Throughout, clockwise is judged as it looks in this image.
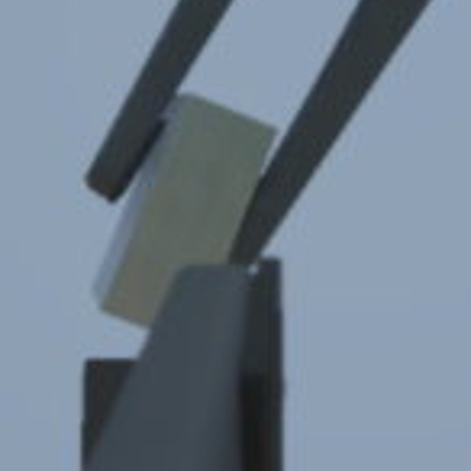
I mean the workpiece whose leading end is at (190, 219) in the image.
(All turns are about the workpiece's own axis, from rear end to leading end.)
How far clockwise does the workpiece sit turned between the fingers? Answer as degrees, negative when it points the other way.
-10.3
